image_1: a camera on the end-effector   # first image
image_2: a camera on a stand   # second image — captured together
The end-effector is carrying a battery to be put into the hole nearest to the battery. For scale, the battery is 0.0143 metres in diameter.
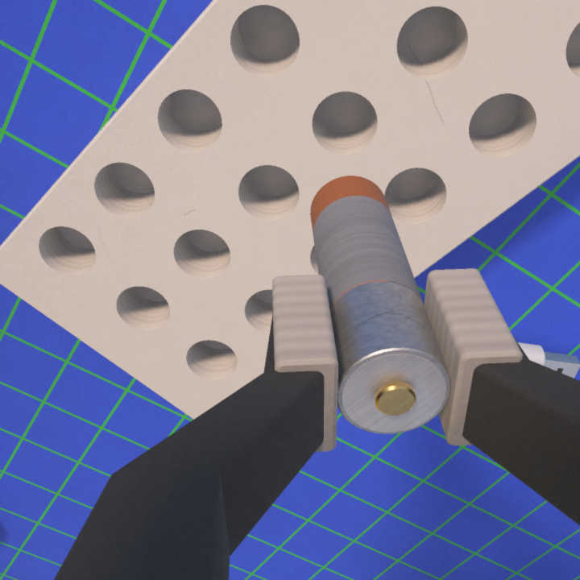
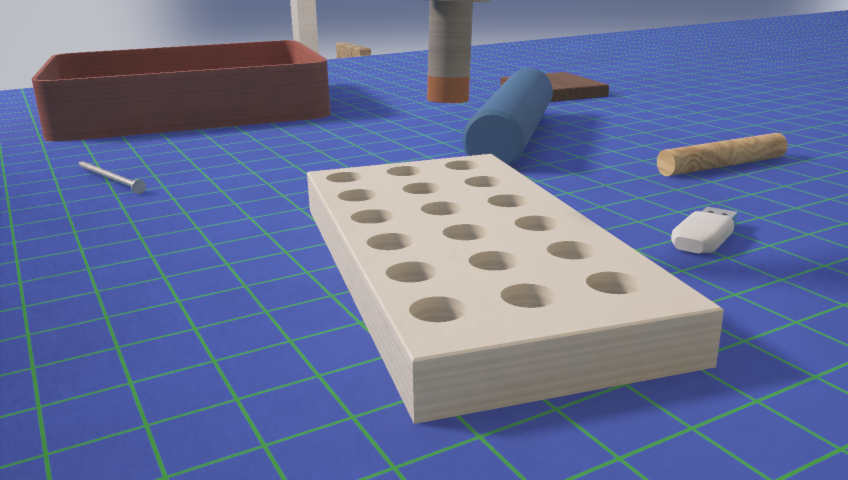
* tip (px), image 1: (348, 210)
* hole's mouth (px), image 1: (344, 123)
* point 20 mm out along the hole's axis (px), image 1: (346, 157)
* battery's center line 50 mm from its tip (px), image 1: (394, 395)
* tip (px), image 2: (447, 101)
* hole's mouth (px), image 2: (441, 208)
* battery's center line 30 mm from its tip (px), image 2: (451, 9)
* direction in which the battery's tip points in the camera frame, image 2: [-0.02, 0.96, 0.29]
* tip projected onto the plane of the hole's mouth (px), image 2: (448, 209)
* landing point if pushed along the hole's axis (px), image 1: (344, 135)
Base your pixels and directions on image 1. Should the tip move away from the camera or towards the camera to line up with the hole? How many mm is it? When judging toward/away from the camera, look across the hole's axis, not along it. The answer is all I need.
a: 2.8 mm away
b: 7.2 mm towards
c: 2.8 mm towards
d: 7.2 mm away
c
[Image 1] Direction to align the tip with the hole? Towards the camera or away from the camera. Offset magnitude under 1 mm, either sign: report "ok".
towards
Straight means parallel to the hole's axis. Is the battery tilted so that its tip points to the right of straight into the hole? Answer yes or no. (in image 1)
no
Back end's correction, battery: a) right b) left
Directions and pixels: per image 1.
b
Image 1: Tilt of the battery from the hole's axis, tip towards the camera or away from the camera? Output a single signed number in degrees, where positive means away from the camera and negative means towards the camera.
-1
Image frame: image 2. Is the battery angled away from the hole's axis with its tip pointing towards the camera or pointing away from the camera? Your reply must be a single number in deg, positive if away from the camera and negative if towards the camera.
-5
